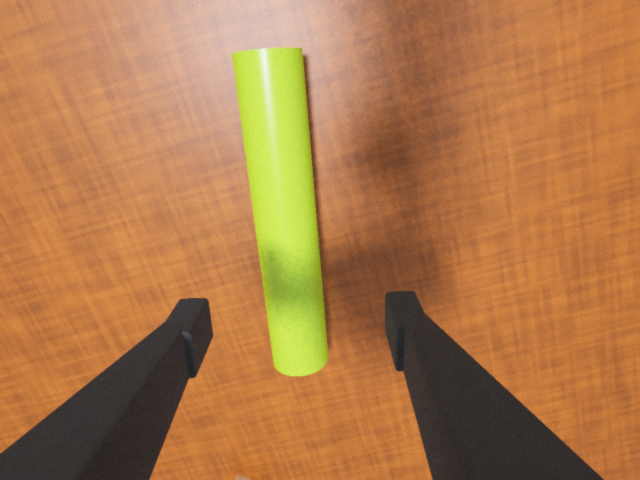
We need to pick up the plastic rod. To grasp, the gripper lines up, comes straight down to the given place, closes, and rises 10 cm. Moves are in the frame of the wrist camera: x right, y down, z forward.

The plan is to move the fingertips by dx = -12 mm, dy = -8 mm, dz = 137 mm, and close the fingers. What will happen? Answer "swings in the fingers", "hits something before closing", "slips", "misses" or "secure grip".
secure grip

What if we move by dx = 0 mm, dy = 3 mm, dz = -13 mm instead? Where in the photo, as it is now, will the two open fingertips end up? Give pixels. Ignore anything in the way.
(202, 335) and (391, 329)

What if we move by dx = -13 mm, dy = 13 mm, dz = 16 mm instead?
(189, 342) and (346, 337)
